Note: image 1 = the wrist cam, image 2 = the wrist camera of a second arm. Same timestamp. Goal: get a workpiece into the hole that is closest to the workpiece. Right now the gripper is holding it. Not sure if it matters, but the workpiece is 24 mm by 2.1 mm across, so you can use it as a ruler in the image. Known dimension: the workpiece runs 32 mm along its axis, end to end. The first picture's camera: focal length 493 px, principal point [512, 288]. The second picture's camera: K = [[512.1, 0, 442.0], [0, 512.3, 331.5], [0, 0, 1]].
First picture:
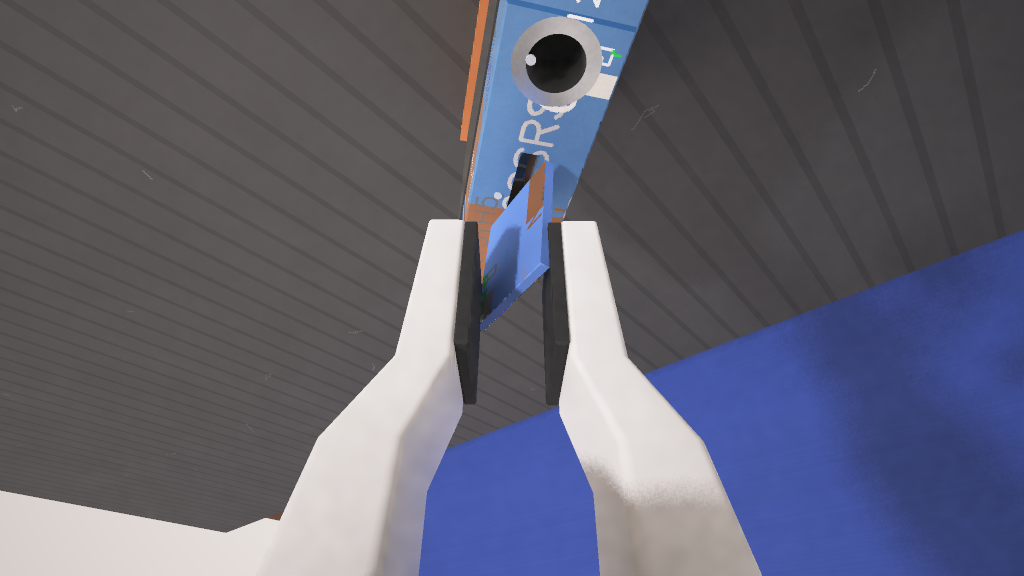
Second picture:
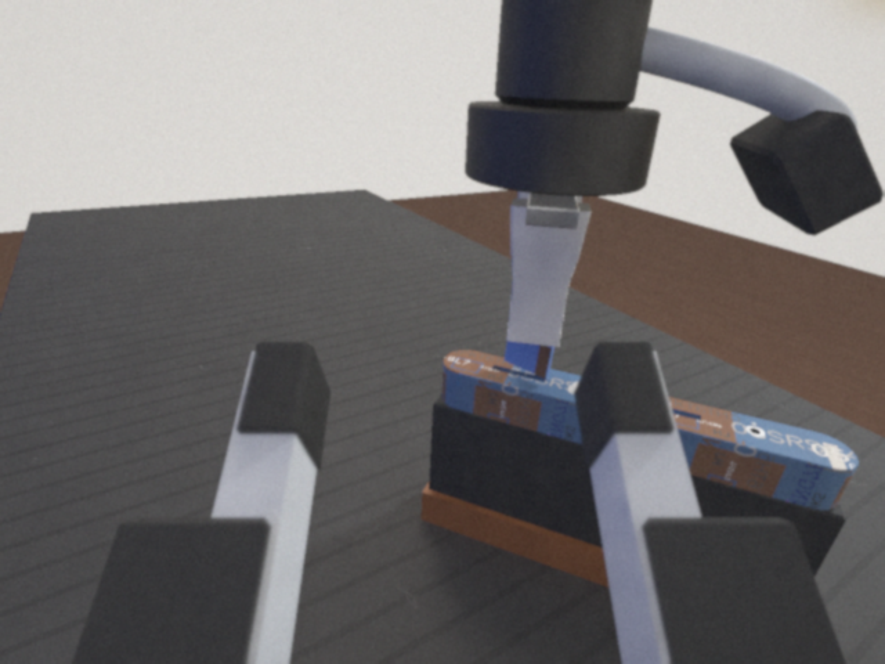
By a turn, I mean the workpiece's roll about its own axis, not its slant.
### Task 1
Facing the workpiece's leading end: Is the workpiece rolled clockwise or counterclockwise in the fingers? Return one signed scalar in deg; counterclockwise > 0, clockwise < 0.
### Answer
32
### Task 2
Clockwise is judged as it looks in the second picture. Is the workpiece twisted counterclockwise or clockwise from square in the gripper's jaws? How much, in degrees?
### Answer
32 degrees clockwise
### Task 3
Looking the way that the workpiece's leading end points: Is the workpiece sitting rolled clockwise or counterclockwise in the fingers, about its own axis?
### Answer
clockwise
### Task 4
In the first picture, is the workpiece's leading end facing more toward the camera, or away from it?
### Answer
away
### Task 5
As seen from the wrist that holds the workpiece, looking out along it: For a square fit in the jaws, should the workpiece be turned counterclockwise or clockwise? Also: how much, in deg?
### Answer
32 degrees counterclockwise
